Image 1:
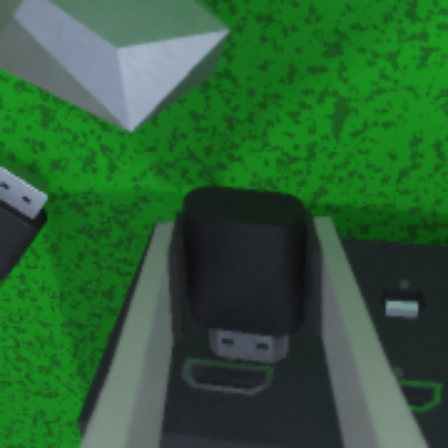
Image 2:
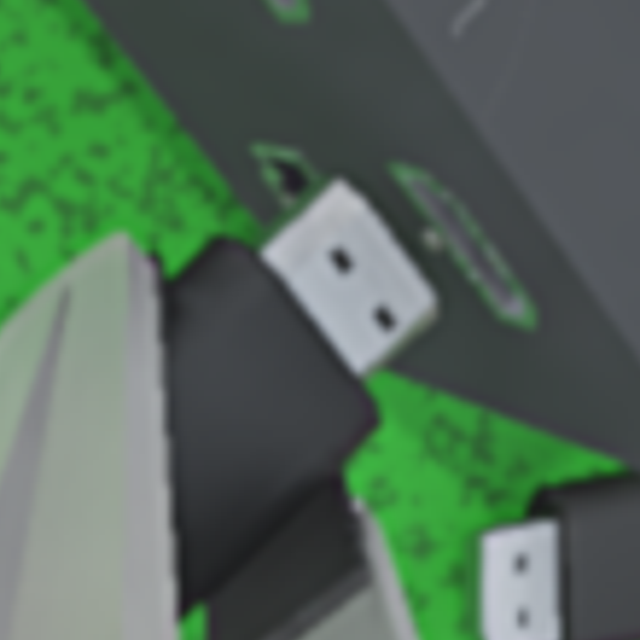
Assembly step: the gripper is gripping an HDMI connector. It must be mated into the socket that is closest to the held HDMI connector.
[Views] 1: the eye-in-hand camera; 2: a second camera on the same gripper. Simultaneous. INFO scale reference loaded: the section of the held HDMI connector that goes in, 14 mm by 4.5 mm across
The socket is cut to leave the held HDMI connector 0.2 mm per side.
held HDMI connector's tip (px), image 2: [387, 245]
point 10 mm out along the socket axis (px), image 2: [380, 341]
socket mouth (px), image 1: [226, 376]
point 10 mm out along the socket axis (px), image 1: [223, 339]
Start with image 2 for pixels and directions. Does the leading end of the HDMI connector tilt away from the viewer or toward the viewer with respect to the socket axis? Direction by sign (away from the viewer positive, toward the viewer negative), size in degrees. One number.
0
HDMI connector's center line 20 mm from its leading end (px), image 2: [199, 428]
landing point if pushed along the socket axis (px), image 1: [248, 366]
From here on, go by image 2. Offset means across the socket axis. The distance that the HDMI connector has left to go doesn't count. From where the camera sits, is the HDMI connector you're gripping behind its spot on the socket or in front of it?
Behind
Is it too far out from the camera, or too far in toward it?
Too far out from the camera, 1.1 mm.
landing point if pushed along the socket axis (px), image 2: [424, 209]
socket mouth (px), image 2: [470, 249]
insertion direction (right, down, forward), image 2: [0.70, -0.69, 0.18]
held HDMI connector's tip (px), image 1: [248, 351]
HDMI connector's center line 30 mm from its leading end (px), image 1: [243, 222]
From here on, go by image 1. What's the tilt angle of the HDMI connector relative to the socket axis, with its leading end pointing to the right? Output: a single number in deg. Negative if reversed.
-1
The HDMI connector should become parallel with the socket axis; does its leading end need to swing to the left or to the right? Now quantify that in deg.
right, 1 deg
